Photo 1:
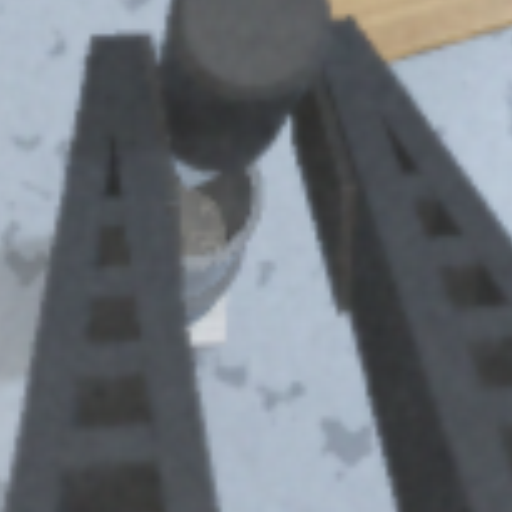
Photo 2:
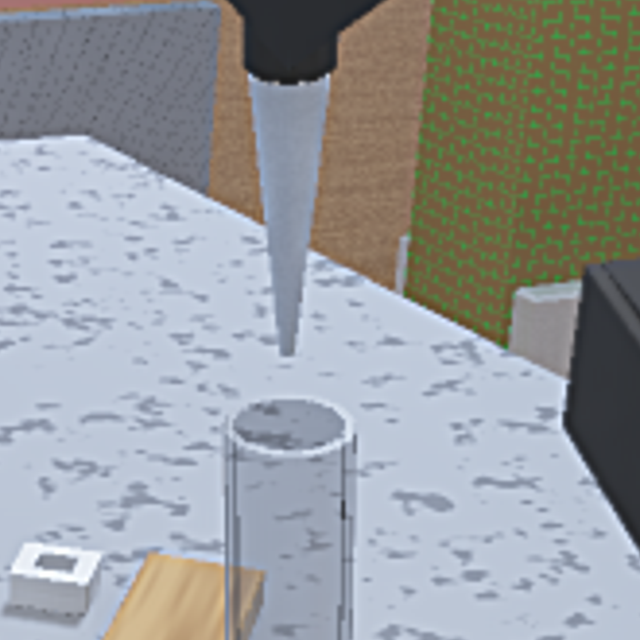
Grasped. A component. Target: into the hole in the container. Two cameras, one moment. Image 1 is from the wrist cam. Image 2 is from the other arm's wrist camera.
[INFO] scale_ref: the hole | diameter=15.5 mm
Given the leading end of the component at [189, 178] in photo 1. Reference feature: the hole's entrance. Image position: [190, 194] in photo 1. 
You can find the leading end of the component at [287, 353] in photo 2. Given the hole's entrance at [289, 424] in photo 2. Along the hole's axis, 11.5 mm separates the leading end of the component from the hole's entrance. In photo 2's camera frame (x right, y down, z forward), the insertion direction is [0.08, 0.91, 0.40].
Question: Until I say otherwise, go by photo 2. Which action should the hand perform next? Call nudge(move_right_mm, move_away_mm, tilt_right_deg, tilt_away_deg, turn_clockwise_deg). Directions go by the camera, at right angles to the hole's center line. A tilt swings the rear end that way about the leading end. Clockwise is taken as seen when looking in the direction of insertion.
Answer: nudge(0.4, 0.6, 0, 0, 0)
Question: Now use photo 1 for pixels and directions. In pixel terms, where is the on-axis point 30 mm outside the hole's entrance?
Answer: [207, 152]
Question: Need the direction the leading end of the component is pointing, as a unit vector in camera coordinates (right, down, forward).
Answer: [-0.01, 0.26, 0.97]
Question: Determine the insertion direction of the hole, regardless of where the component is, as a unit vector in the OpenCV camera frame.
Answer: [-0.01, 0.26, 0.96]
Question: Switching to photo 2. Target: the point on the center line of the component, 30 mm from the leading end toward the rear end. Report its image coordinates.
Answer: [288, 153]
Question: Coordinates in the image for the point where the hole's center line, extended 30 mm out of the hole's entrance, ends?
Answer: [291, 230]
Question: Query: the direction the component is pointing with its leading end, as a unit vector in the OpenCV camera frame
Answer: [0.08, 0.91, 0.41]
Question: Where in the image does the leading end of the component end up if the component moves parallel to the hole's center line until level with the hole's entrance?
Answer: [286, 426]
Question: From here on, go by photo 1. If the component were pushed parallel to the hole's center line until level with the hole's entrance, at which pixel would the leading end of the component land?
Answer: [184, 193]
